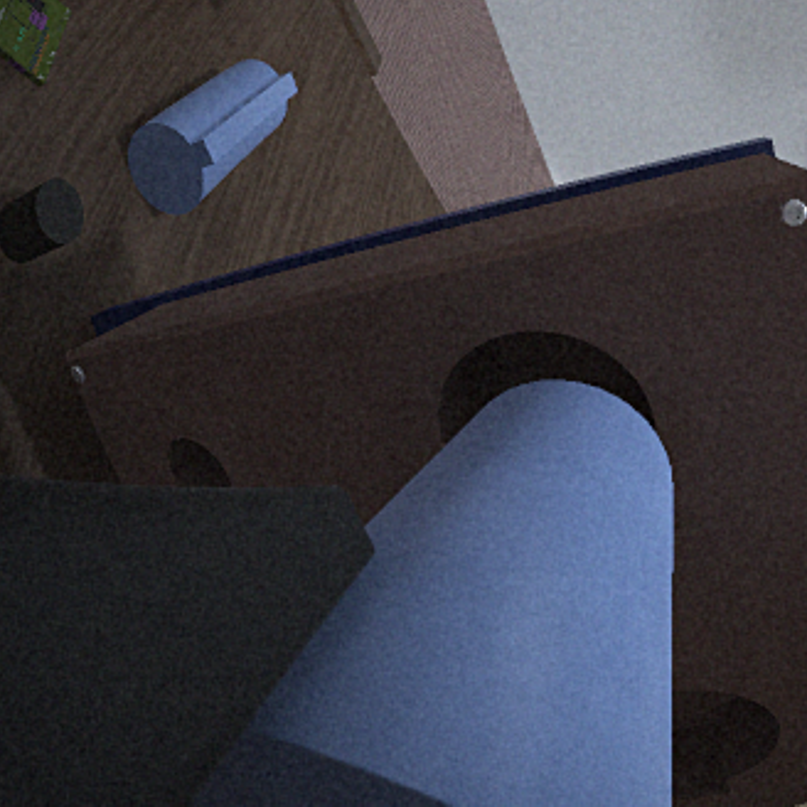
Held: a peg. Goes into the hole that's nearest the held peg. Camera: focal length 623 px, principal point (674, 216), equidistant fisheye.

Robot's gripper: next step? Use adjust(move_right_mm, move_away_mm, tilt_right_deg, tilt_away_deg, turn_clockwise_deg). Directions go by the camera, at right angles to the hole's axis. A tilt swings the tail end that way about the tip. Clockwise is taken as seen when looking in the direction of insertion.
adjust(-5.2, -4.0, 6, 9, 6)
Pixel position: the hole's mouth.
(543, 434)
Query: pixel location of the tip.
(562, 483)
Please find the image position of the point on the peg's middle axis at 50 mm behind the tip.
(485, 667)
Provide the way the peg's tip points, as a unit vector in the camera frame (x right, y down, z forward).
[0.00, 0.00, 1.00]
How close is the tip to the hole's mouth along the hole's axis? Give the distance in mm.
8 mm
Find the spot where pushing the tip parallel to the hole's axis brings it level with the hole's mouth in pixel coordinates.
(567, 458)
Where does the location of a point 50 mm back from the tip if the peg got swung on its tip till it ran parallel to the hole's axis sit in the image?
(523, 719)
